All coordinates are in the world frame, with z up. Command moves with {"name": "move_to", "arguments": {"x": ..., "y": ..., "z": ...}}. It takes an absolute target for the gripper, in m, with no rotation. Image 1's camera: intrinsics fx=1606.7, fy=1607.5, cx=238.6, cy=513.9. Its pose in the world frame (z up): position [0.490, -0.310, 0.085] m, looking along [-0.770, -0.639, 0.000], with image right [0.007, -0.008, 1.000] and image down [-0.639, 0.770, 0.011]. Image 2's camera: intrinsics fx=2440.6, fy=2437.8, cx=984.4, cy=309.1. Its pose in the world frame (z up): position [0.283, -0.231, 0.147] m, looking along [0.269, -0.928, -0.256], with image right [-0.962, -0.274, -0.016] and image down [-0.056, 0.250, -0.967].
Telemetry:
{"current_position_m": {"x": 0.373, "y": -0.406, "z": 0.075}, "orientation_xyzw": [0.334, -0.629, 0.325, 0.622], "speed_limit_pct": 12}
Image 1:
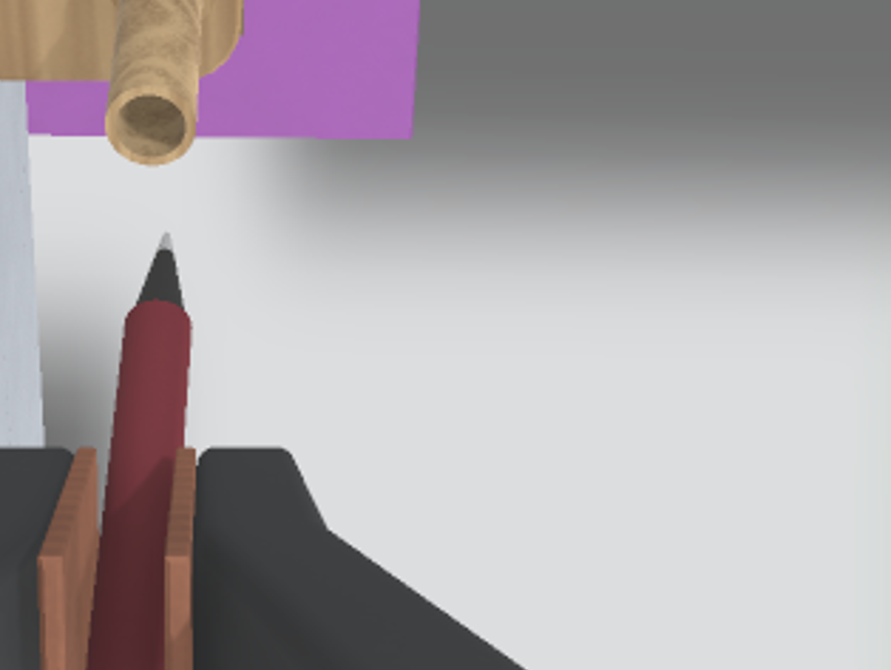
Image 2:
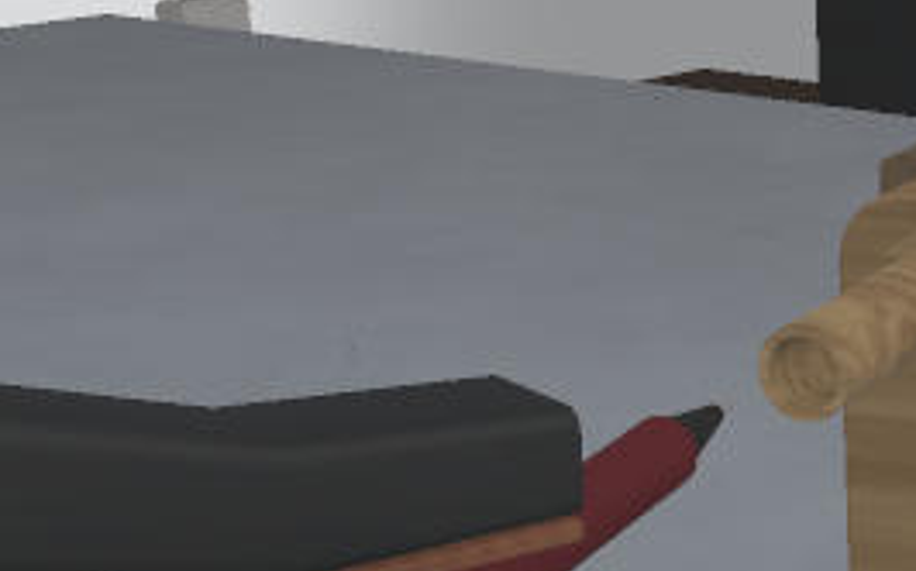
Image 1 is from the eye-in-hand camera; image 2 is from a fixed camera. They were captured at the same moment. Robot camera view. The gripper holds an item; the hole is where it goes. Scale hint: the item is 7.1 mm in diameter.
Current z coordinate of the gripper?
0.075 m
